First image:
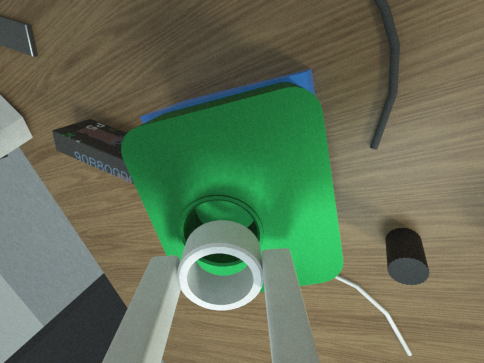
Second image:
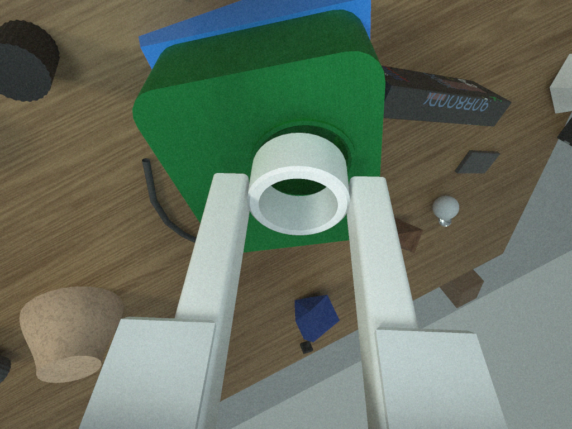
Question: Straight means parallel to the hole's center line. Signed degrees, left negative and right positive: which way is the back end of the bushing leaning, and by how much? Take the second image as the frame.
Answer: -3°

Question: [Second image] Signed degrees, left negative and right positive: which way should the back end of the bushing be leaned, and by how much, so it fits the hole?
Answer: +3°

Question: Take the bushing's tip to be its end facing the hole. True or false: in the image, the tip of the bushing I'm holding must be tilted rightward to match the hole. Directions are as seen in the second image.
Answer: False

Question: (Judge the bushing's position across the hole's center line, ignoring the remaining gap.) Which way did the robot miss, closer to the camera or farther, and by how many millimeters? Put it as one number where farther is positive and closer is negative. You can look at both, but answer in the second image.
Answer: -4 mm

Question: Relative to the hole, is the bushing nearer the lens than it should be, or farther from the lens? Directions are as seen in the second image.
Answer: Nearer

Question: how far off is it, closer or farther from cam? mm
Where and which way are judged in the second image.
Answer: closer, 4 mm

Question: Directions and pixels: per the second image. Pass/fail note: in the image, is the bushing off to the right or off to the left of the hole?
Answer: Off to the left

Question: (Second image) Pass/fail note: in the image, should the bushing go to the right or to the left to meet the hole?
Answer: To the right

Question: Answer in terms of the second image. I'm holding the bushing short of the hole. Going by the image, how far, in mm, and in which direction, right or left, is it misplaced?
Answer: 2 mm, left
